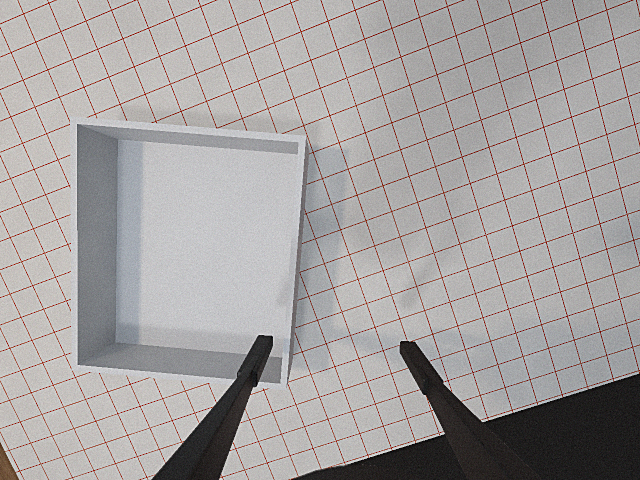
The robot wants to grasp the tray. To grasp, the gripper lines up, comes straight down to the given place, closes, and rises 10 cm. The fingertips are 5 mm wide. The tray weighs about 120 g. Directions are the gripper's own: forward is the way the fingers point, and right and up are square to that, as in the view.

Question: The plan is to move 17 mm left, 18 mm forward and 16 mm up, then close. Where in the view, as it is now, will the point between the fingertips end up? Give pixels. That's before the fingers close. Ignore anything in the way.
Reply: (310, 307)

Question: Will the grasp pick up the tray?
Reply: Yes

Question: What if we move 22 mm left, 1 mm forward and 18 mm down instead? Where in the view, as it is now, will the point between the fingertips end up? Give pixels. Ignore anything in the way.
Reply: (300, 369)
